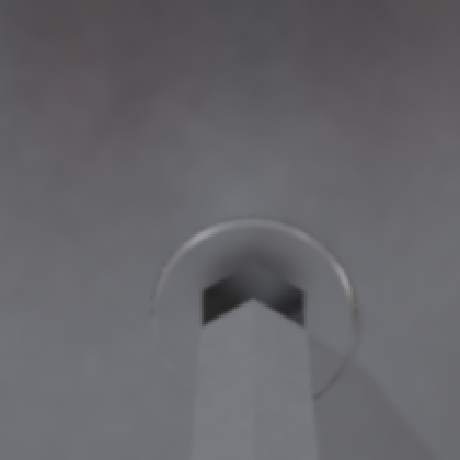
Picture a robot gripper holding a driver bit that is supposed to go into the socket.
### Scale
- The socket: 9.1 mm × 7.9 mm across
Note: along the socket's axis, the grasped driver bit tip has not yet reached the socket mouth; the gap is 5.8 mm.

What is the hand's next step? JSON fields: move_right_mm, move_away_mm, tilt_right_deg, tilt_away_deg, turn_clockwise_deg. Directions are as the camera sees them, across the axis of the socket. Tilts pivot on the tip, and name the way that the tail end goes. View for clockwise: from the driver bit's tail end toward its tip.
{"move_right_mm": 0.0, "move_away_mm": 0.0, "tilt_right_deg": 0, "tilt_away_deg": 0, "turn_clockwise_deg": 0}

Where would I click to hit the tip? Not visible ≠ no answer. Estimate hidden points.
[253, 355]

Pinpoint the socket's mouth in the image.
[253, 321]

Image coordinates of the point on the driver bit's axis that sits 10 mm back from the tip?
[254, 421]

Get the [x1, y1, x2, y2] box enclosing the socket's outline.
[201, 265, 306, 376]
